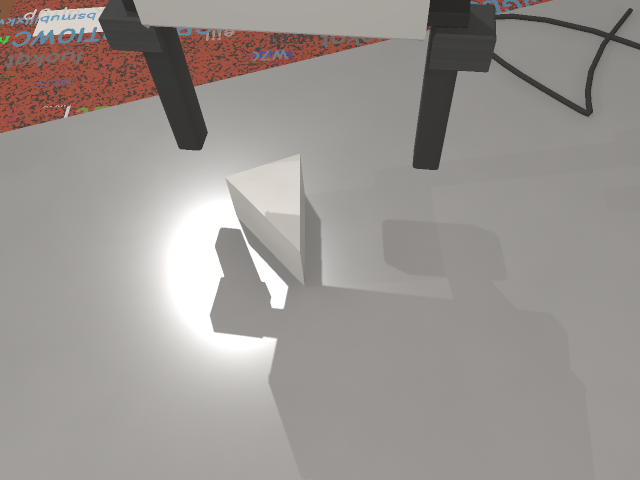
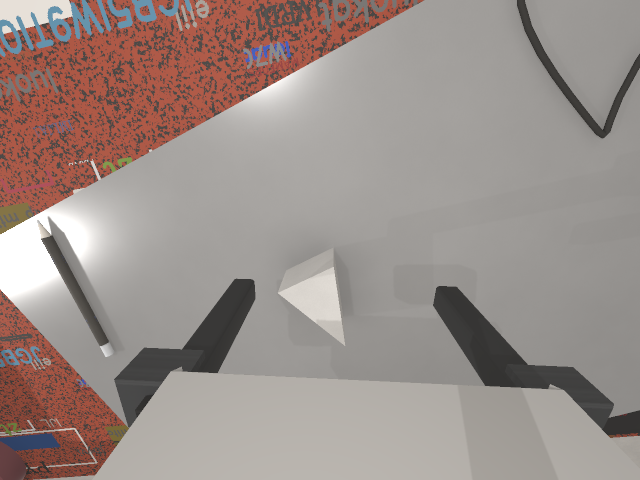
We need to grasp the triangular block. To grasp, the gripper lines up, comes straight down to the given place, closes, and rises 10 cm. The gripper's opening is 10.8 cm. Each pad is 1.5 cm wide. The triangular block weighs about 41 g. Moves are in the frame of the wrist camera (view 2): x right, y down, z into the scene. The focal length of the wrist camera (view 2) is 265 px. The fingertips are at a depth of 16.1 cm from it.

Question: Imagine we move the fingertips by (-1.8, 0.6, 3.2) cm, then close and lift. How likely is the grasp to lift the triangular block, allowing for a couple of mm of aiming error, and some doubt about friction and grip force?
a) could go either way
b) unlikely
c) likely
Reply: a

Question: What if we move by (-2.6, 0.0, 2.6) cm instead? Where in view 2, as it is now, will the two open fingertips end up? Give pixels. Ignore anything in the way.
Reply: (228, 282) and (380, 287)
